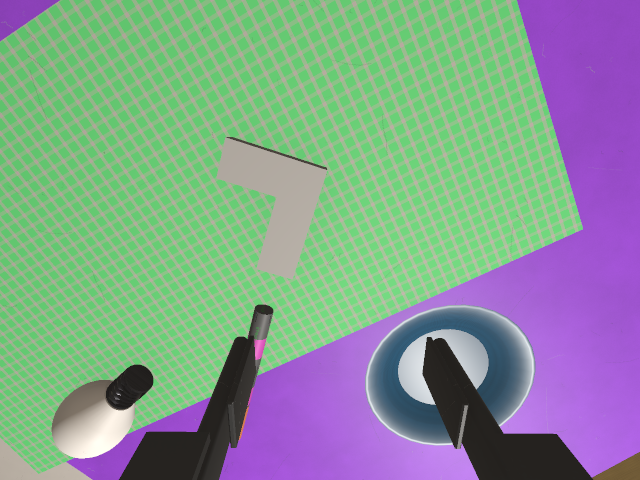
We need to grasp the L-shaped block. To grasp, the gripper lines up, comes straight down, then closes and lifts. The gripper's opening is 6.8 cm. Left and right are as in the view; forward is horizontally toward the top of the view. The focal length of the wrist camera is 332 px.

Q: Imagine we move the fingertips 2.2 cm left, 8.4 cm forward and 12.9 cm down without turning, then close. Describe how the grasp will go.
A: A finger hits the L-shaped block on the way in.

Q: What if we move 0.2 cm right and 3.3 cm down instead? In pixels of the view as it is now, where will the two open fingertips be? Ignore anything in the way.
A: (270, 311) and (407, 313)

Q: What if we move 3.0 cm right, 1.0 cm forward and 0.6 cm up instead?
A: (331, 340) and (510, 341)

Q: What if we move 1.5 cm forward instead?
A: (253, 320) and (427, 322)

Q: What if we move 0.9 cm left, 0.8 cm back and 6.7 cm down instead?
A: (260, 295) and (373, 296)
